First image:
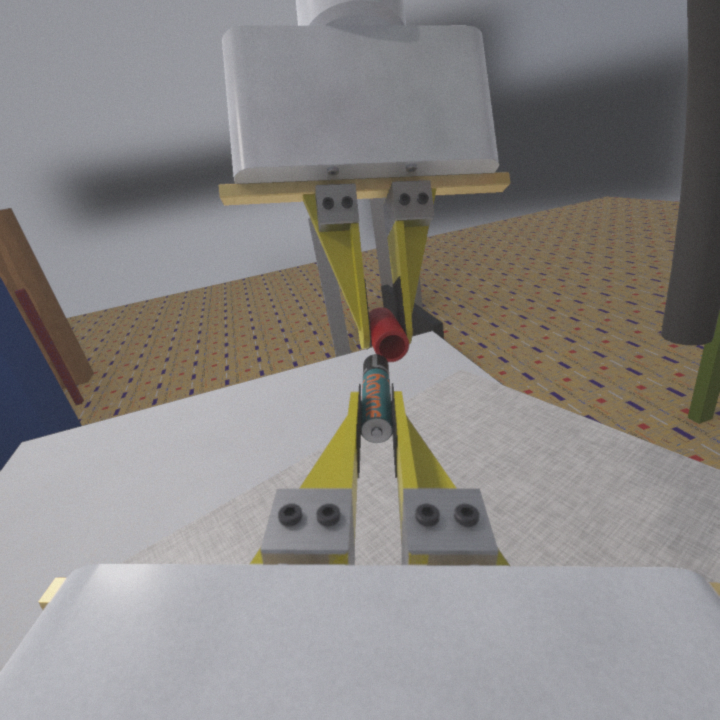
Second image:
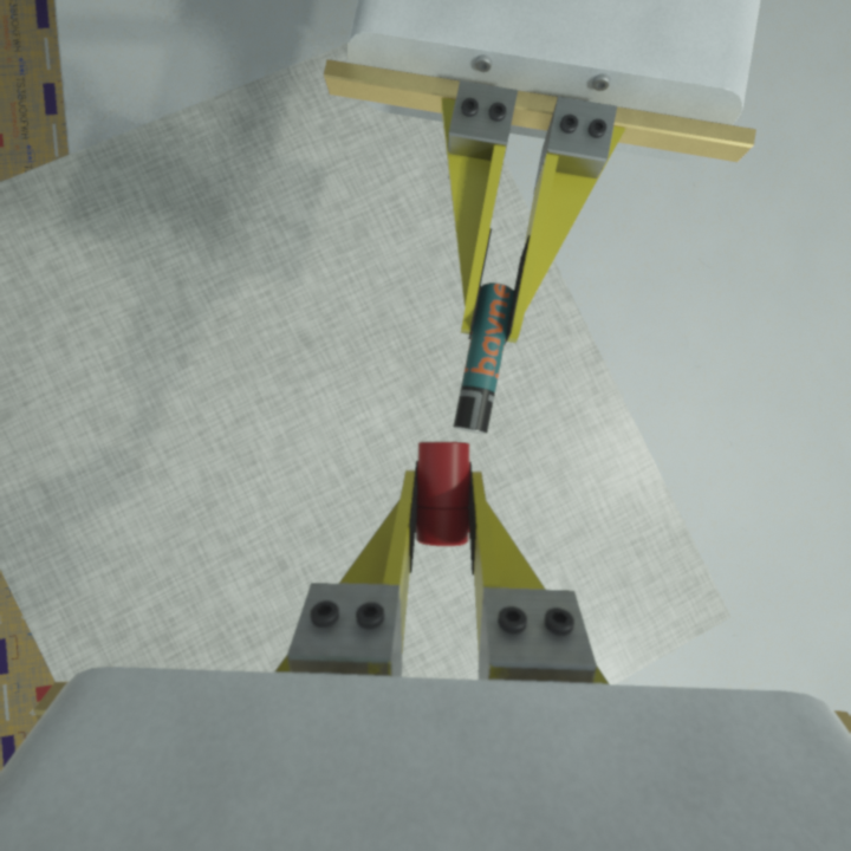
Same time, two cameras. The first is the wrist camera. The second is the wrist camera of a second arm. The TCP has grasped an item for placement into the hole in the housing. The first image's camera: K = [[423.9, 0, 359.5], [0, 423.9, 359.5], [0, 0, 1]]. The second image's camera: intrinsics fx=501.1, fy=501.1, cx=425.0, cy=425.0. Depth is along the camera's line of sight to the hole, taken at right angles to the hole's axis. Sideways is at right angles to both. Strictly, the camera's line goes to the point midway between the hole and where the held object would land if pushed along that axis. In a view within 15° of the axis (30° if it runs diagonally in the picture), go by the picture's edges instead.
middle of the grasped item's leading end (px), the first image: (375, 365)
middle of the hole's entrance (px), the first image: (392, 347)
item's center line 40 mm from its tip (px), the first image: (376, 423)
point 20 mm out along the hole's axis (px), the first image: (404, 369)
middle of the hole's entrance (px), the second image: (444, 442)
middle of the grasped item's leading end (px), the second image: (469, 431)
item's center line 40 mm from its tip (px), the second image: (495, 301)
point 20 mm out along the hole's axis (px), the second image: (445, 373)
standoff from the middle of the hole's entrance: 0.0038 m
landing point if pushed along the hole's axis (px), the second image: (469, 443)
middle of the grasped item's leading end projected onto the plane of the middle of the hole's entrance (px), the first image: (374, 360)

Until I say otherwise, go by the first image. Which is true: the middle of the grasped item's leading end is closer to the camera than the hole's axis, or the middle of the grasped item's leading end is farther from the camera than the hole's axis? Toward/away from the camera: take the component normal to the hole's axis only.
farther
